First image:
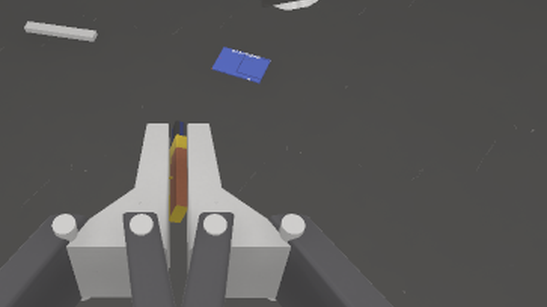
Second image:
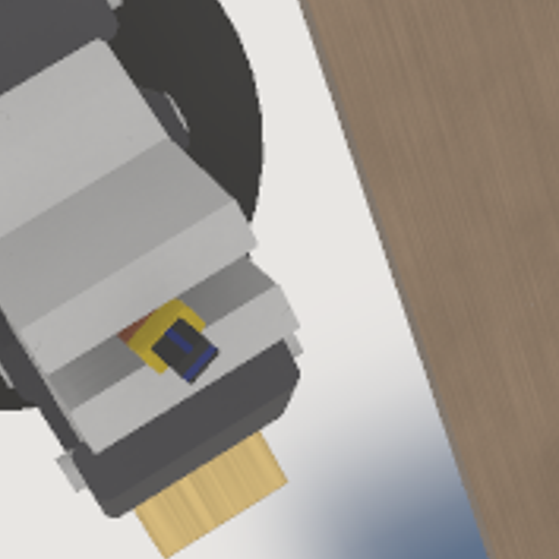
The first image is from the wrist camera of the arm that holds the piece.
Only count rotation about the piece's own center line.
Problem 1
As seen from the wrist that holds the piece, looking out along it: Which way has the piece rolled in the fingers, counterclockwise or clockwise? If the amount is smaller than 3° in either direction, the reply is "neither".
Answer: Clockwise
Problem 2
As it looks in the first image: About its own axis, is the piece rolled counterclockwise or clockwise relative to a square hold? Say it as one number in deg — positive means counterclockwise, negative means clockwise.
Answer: -17
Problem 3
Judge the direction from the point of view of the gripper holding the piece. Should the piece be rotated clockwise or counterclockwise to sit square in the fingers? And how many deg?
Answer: Counterclockwise, 17°
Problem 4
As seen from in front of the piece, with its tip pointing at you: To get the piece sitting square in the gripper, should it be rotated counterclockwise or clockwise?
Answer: Clockwise
